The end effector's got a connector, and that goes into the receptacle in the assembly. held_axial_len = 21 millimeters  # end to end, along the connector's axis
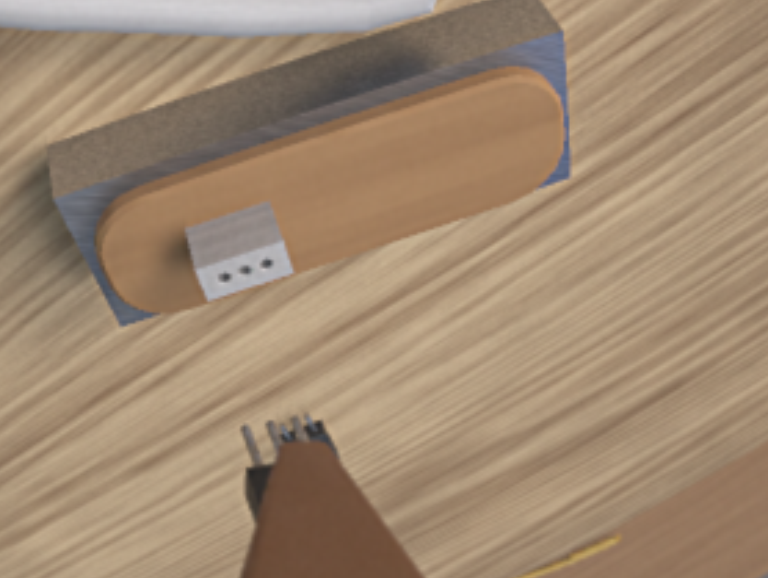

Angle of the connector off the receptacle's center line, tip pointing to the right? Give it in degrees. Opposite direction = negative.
-5
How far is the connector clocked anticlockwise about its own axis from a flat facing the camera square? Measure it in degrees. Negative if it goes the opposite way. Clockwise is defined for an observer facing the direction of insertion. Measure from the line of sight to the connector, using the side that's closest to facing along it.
-18
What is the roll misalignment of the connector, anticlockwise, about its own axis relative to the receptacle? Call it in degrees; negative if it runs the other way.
-18
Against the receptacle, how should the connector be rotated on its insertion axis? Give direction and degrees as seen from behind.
Anticlockwise 18°
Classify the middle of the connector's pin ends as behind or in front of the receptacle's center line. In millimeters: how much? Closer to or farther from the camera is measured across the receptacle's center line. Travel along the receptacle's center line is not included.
In front, 2.5 mm
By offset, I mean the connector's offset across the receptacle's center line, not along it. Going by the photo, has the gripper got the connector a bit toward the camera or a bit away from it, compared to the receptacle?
A bit toward the camera, 2.5 mm.
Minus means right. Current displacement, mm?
1.8 mm
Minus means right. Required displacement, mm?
-1.8 mm
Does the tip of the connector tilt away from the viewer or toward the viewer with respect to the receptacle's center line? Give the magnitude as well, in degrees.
Away, 5°
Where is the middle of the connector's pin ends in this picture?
[270, 423]
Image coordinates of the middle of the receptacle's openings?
[245, 271]
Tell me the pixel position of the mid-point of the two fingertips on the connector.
[297, 483]
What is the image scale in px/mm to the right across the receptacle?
8.6
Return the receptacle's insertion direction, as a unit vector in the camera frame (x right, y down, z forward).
[-0.15, -0.69, 0.71]
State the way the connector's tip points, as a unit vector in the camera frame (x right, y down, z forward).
[-0.20, -0.60, 0.77]
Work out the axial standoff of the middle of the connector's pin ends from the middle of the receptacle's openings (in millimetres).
23.8 mm
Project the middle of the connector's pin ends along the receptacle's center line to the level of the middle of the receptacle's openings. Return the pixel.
[225, 261]
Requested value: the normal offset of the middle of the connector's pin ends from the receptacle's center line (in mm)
3.1 mm
